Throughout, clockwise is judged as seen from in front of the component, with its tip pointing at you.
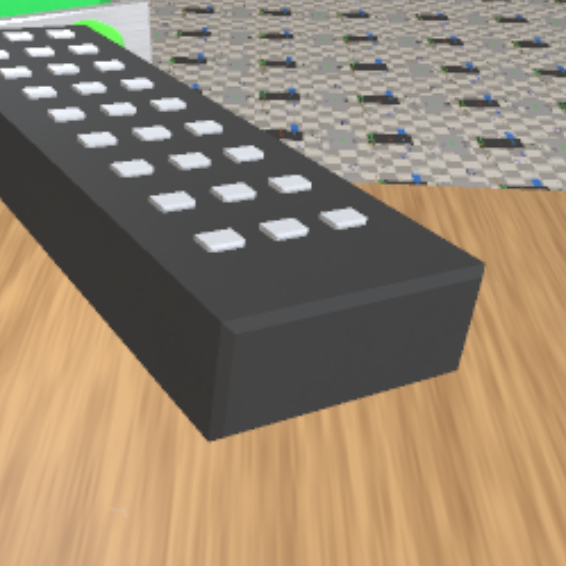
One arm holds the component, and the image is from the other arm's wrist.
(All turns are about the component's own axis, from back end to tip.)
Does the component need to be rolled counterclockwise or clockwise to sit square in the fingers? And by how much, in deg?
counterclockwise, 5 degrees
